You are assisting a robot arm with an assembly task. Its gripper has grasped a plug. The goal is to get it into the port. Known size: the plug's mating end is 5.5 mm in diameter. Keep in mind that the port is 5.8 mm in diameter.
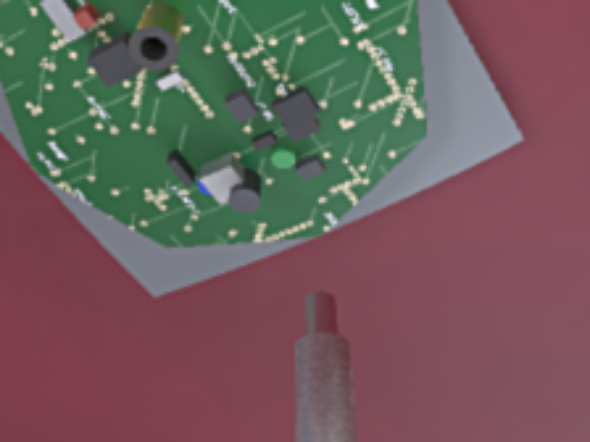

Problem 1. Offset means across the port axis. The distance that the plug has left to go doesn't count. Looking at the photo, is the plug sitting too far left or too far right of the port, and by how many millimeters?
Too far right, 35.8 mm
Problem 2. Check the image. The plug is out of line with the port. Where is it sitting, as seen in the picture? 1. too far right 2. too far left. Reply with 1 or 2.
1
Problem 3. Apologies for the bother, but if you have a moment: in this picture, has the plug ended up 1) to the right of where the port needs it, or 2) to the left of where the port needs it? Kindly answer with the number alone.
1
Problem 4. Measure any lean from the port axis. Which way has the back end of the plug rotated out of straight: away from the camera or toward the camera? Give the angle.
Away from the camera, 5°
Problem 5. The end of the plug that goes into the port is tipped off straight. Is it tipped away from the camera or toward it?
toward
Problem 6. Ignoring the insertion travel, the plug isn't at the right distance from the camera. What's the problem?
It's too far from the camera.
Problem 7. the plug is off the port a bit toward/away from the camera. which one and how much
away, 26.5 mm
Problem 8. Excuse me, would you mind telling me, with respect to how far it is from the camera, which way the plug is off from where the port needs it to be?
Too far from the camera
